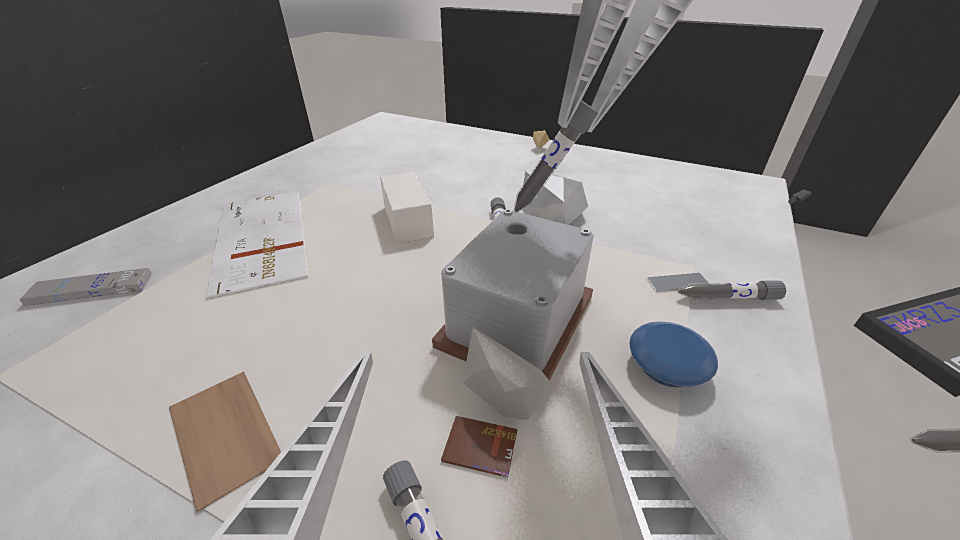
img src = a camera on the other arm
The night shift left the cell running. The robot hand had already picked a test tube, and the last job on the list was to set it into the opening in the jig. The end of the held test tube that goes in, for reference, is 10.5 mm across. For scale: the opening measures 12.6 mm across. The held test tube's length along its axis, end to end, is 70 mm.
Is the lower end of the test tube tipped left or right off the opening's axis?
left

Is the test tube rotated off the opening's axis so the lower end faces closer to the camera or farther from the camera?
closer

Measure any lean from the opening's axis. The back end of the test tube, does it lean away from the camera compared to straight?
Yes
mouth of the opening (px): [516, 228]
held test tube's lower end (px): [515, 211]
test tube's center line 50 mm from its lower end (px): [565, 139]
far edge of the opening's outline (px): [517, 223]
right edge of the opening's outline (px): [527, 229]
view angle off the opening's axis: 59°
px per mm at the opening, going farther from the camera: 0.8
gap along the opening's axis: 12 mm
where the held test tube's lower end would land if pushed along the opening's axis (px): [514, 228]
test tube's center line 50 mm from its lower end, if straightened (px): [519, 128]
